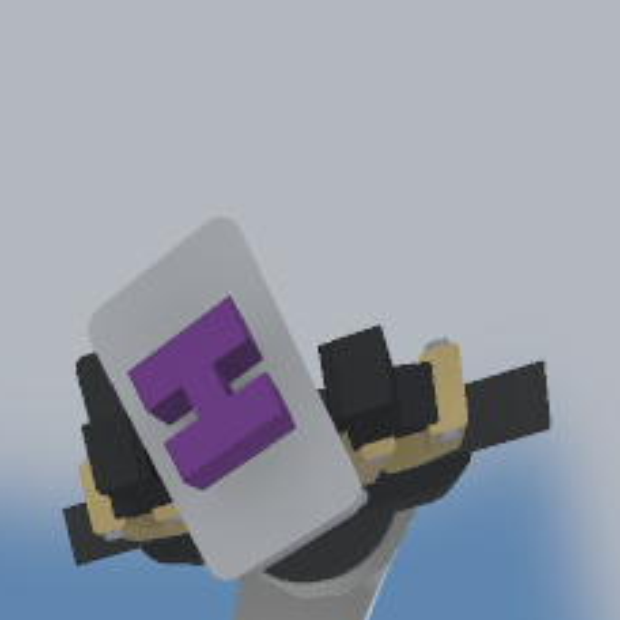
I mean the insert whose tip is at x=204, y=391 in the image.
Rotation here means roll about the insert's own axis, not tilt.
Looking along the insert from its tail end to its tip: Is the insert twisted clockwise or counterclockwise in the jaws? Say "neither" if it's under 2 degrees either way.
clockwise
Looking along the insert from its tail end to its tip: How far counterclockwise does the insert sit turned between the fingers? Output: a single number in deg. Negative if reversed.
-16
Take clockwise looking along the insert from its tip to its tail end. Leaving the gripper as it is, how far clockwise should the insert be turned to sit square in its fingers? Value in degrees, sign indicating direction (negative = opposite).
+16
